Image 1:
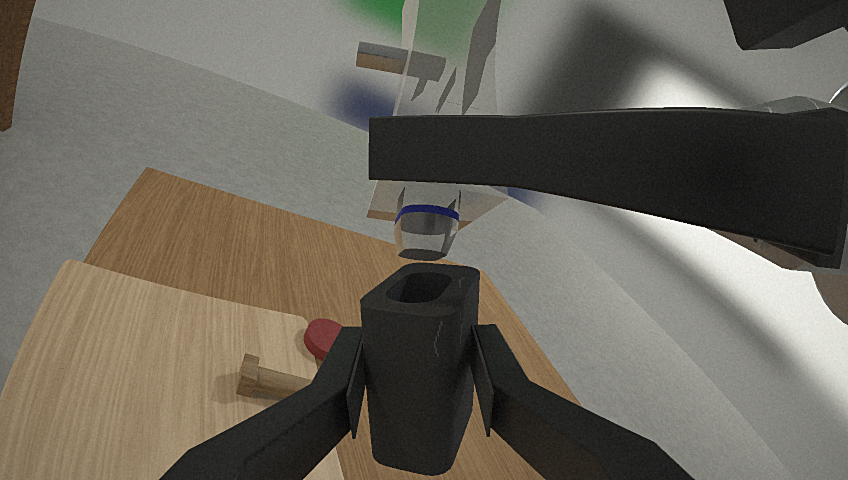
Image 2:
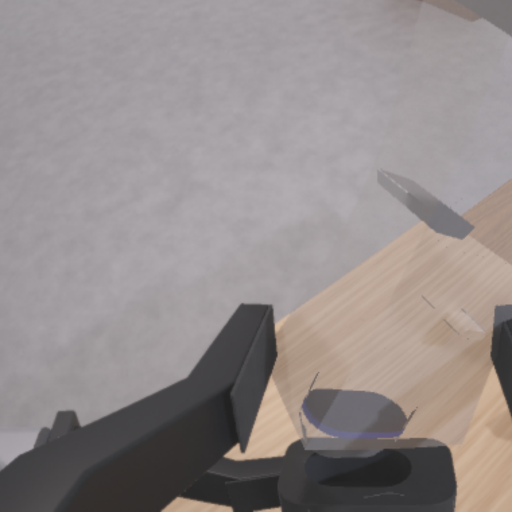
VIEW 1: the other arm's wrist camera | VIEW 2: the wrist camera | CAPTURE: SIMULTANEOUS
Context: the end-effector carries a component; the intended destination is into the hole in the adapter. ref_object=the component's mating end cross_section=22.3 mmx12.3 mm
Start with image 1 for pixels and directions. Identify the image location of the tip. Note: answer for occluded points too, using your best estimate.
[421, 255]

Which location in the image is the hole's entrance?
[420, 285]

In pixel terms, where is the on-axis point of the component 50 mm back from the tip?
[442, 68]

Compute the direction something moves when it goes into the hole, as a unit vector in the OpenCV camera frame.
[0.00, 0.98, 0.21]

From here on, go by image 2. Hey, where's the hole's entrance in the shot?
[357, 466]

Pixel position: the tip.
[341, 440]

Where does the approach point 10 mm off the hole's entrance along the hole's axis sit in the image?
[356, 431]

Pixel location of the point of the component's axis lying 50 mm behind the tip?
[455, 223]

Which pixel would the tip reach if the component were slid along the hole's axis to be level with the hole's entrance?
[343, 470]

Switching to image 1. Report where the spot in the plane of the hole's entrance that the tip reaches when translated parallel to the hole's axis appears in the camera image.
[421, 290]

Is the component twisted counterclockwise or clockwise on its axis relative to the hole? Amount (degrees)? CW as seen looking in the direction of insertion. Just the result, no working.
Counterclockwise, 28°

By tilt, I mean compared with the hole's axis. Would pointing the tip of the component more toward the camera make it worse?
Yes

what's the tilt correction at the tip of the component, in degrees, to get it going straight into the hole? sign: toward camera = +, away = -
-23°

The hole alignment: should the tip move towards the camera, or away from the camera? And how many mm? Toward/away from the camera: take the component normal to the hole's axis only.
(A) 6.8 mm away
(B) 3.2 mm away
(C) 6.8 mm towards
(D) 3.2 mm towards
B

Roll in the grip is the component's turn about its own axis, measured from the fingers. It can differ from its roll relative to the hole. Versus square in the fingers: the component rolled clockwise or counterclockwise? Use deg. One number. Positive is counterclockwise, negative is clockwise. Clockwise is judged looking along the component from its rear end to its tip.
29

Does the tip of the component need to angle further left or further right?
Further right

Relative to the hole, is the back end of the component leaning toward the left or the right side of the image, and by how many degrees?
Toward the right side, 6 degrees

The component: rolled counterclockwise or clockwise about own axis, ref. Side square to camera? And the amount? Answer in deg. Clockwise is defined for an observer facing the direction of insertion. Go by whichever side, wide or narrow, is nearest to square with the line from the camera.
Counterclockwise, 11°
